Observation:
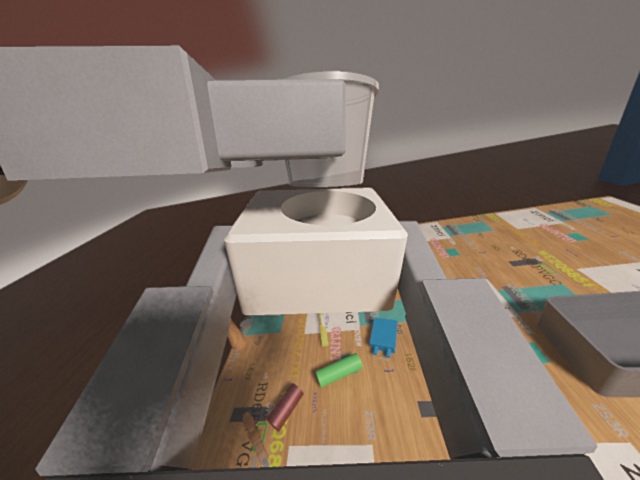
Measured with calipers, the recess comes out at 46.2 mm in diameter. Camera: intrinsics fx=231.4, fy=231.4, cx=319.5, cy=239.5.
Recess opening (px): (328, 205)
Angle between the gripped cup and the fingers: 90.0°

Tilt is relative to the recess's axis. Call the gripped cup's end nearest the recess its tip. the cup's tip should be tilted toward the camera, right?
no
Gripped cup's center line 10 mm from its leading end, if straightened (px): (325, 159)
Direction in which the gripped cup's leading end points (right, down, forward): [0.03, 0.95, 0.32]
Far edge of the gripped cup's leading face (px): (326, 179)
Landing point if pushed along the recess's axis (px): (325, 207)
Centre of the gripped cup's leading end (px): (325, 182)

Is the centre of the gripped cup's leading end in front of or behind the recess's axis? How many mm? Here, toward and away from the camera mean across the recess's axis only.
2.9 mm in front
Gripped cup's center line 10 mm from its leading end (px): (325, 159)
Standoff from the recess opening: 11.8 mm
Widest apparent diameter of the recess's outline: 95 px
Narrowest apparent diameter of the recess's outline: 34 px

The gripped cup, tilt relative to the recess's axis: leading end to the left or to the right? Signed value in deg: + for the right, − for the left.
+1.4

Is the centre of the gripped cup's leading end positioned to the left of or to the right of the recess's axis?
Left
